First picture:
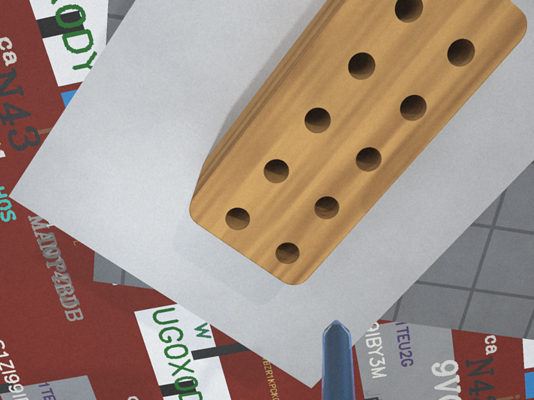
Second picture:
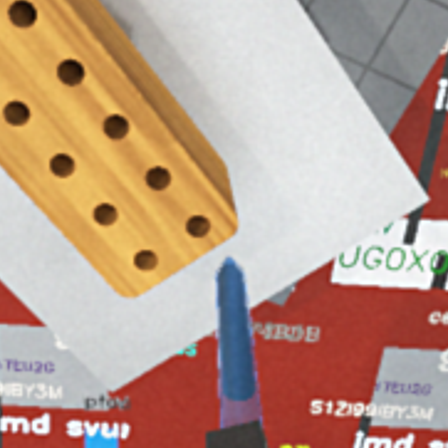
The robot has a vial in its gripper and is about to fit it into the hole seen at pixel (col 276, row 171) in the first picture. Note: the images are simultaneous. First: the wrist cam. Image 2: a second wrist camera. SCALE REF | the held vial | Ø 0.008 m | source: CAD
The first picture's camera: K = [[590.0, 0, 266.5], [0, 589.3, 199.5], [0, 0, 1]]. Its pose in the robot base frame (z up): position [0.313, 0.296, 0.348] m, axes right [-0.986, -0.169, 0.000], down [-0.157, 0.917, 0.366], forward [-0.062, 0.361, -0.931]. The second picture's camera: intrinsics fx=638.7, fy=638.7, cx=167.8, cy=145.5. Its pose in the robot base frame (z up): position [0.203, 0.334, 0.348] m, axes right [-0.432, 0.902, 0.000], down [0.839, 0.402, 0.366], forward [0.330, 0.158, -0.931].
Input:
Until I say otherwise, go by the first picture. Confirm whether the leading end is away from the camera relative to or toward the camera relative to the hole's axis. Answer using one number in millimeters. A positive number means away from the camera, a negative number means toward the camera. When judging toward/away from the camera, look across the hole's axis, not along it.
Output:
35.4

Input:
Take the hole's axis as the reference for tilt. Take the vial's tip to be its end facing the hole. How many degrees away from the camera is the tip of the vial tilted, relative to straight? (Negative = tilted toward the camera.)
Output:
2°

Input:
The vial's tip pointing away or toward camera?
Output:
away

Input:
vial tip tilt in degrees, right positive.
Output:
5

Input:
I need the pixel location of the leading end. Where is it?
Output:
(336, 322)

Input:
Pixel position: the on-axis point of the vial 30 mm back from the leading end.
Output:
(338, 389)

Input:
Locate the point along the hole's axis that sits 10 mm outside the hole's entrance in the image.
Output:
(276, 181)

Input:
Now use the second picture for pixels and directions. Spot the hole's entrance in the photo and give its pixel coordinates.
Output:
(105, 214)

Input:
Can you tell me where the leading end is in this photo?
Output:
(228, 259)

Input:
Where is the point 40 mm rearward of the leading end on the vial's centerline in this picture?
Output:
(237, 374)

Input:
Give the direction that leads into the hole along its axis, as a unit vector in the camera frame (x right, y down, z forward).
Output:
[0.00, -0.37, 0.93]

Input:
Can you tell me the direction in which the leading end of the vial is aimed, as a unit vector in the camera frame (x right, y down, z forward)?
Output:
[0.04, -0.45, 0.89]

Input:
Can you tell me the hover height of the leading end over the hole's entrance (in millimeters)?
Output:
39.4 mm

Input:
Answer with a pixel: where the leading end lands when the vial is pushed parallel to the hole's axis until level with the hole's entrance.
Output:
(218, 194)

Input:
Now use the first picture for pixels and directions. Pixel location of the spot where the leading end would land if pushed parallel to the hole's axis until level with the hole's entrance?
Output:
(324, 260)

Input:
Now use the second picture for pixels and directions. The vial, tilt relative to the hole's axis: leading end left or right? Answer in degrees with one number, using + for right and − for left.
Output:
2

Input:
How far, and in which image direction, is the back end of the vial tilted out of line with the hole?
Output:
2° to the left
